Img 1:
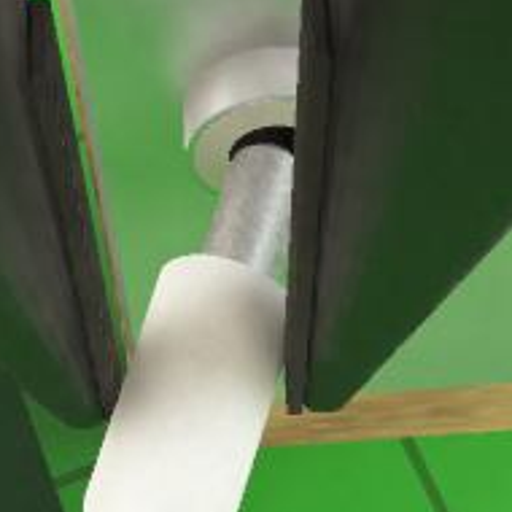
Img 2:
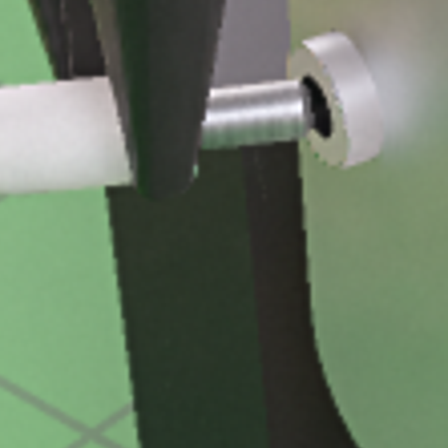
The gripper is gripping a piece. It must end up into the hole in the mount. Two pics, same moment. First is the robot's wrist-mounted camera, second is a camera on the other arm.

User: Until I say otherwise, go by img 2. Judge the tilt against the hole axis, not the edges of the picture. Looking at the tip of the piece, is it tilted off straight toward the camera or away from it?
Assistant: Toward

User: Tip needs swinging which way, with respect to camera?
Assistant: Away from the camera.

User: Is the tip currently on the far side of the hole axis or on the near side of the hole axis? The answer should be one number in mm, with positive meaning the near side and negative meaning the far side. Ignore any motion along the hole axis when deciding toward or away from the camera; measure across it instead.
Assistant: 0.1

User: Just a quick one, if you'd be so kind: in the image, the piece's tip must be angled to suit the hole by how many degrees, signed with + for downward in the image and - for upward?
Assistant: -12°

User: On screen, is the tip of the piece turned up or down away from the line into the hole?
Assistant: down
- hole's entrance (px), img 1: (272, 153)
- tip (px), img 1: (273, 162)
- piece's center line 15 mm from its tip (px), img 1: (211, 350)
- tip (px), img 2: (309, 108)
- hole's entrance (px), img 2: (317, 106)
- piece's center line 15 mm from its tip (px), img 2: (148, 126)
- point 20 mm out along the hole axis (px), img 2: (121, 174)
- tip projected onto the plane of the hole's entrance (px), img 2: (317, 105)
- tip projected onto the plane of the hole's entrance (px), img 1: (272, 151)

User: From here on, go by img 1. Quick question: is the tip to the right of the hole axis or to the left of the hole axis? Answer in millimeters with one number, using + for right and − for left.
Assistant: 0.0
